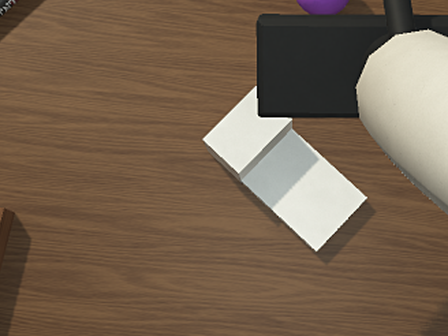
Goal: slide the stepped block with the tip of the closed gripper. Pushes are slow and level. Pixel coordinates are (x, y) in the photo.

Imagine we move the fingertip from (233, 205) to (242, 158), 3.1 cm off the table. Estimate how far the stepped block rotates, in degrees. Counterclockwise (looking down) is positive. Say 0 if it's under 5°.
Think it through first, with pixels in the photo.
In the photo, it goes mostly up.
The center of mass is at (269, 155). Projected to the push's height, it's at (268, 150).
The push's line passes left of the center of mass.
Pushing up, left of the center of mass, turns it clockwise.
Answer: -12
